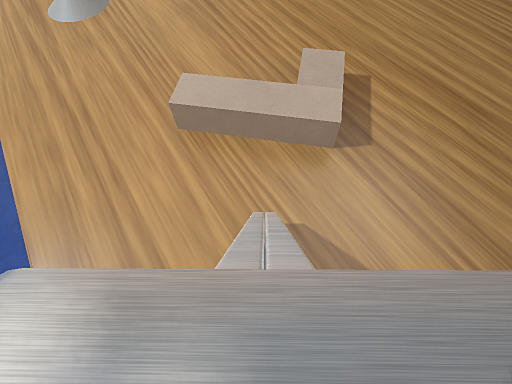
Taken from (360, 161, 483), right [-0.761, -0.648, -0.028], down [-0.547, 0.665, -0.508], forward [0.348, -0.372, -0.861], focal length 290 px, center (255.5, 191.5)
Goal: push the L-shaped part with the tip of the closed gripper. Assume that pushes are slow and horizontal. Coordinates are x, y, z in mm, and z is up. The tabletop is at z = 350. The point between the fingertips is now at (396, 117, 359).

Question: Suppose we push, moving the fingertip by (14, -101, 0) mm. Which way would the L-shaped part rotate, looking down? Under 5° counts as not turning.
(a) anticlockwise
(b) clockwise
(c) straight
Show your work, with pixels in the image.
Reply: The push goes from (264, 222) to (350, 93).
In the image, it goes mostly up.
The center of mass is at (274, 102).
The push's line passes right of the center of mass.
Pushing up, right of the center of mass, turns it counterclockwise.
Answer: a
